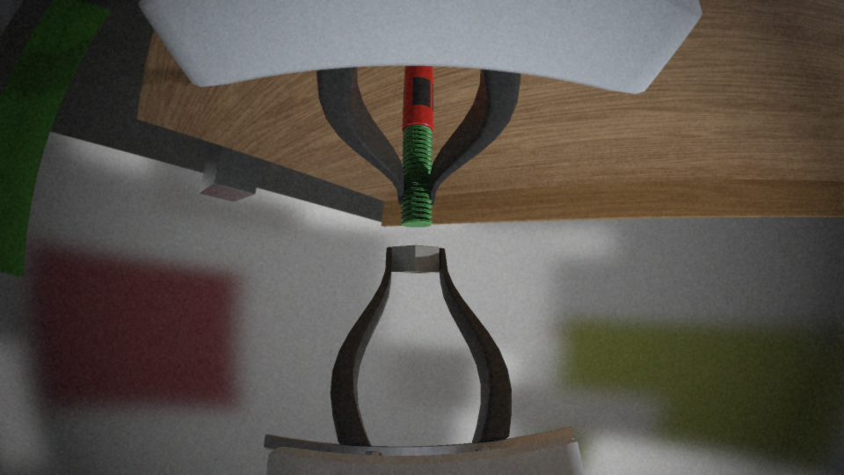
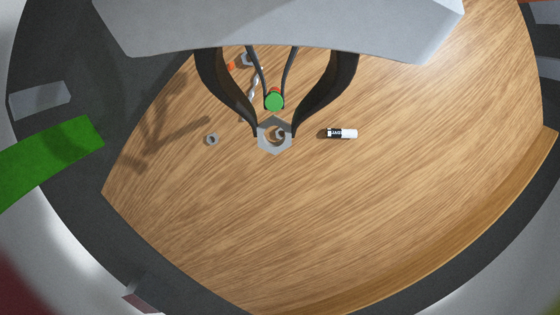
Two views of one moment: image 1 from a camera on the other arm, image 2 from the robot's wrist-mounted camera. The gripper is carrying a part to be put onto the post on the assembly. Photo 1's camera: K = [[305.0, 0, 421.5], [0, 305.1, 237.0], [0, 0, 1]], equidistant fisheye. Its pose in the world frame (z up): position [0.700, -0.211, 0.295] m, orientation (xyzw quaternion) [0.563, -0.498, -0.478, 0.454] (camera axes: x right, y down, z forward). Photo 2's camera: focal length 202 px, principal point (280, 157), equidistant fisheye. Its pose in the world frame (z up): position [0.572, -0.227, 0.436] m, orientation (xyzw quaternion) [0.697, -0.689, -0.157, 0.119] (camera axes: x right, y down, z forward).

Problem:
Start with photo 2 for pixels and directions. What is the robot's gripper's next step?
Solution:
Shift the part 2.3 cm toward the top of the picture. Then slide it straight on.
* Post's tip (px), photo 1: (416, 225)
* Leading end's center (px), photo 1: (415, 248)
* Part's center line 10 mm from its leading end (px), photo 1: (415, 266)
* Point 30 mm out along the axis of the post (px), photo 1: (415, 286)
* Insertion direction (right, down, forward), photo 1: [0.01, -0.99, 0.13]
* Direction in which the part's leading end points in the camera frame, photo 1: [0.01, -0.99, 0.15]
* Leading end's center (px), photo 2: (274, 132)
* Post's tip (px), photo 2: (273, 102)
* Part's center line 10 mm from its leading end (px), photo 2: (274, 135)
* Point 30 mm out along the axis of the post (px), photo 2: (273, 107)
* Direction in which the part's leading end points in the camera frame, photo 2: [-0.02, -0.36, 0.93]
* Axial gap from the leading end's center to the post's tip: 0.9 cm
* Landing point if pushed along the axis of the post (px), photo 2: (274, 129)
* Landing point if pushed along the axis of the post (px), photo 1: (415, 232)
